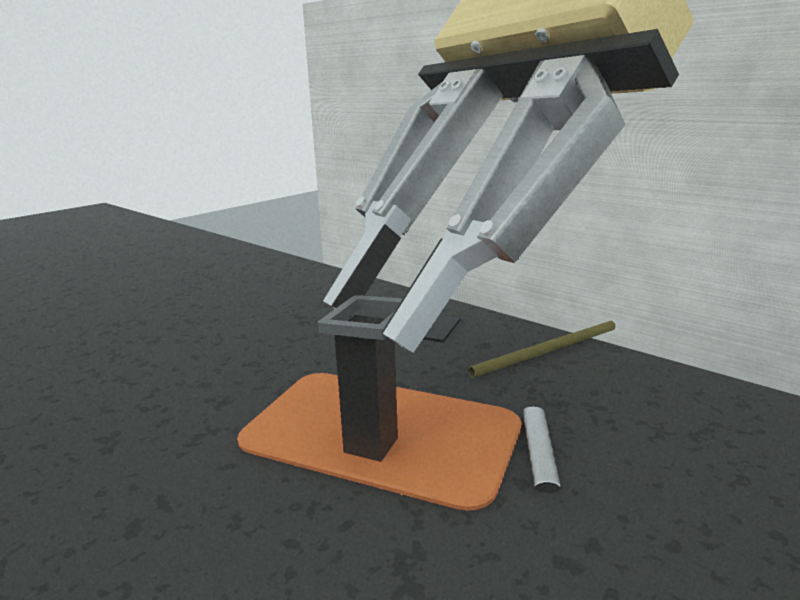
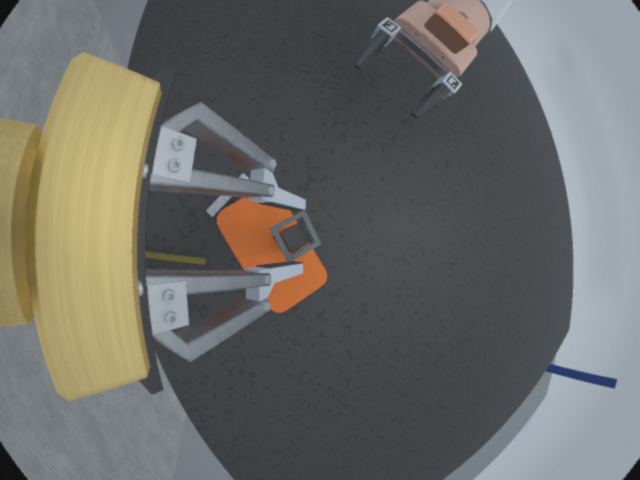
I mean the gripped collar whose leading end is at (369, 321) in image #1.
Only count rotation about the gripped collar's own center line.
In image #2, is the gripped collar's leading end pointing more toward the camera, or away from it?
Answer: Away
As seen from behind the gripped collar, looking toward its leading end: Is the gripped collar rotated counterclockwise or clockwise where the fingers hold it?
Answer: Counterclockwise
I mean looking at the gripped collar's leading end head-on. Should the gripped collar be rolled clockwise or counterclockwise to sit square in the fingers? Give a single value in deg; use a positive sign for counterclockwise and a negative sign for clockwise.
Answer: 30
